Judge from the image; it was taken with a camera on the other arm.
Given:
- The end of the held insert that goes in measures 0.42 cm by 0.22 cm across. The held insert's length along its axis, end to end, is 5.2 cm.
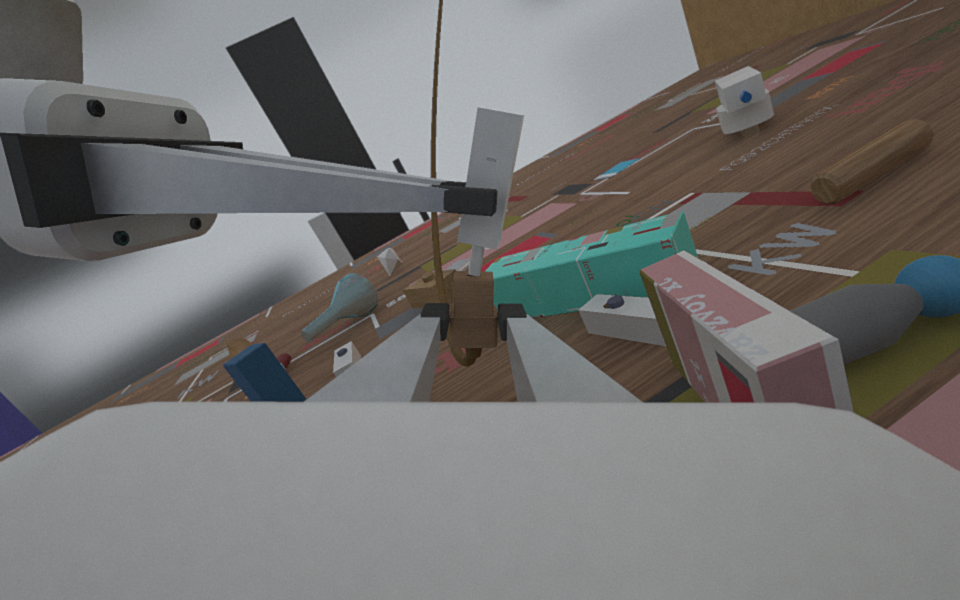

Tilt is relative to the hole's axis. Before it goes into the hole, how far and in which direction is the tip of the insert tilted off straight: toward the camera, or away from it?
6° away from the camera
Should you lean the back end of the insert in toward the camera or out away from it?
away
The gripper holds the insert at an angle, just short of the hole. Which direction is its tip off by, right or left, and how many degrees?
Left, 9 degrees
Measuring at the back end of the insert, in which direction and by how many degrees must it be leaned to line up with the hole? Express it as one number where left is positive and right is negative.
+9°
